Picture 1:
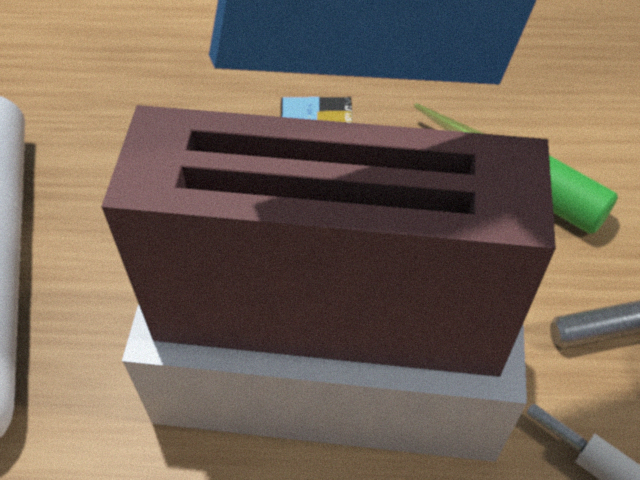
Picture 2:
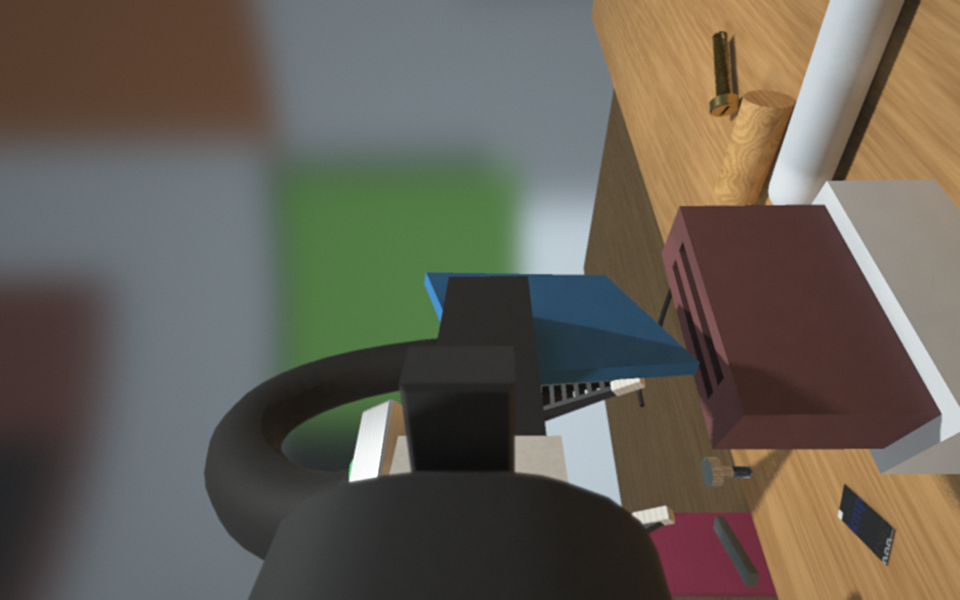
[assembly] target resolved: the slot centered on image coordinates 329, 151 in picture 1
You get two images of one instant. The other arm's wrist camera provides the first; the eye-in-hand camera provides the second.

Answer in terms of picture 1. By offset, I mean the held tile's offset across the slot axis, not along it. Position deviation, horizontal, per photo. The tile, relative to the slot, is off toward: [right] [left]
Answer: Right

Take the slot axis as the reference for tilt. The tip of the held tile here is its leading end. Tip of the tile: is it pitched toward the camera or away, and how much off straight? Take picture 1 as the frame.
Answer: Toward, 16°

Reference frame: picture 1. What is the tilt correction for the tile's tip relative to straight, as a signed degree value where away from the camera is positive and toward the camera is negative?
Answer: +16°

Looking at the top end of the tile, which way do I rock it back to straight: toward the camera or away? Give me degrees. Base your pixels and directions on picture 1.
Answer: Toward the camera, 16°

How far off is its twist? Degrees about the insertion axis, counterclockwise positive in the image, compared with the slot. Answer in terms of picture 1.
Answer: +24

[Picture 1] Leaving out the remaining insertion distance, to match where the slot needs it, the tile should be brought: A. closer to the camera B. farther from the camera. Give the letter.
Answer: A

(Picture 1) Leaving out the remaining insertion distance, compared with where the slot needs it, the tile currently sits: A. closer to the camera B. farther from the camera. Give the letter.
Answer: B

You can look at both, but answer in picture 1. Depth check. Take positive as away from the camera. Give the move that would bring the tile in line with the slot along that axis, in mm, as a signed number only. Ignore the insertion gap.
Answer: -1.6

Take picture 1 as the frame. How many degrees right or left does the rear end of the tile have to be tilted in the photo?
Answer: 13° left.

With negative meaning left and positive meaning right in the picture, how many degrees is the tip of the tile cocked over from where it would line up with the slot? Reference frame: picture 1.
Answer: -13°
